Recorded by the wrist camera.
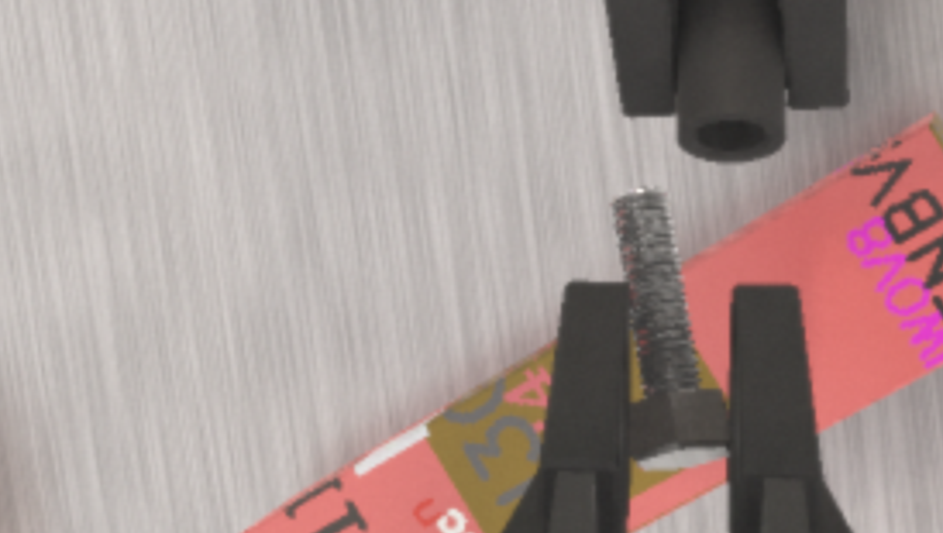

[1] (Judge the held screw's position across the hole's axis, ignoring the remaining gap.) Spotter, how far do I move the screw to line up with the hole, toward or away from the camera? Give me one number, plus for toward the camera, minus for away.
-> -2.8 mm
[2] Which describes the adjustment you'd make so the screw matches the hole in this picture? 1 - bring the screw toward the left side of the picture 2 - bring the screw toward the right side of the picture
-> 2
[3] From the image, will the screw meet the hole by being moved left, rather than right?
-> No
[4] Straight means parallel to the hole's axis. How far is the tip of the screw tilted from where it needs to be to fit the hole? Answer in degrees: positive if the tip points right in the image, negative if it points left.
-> -10°
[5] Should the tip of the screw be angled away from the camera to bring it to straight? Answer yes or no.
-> yes
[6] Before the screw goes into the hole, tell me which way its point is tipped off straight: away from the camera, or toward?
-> Toward
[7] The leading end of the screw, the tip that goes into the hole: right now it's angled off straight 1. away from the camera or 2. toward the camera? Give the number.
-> 2
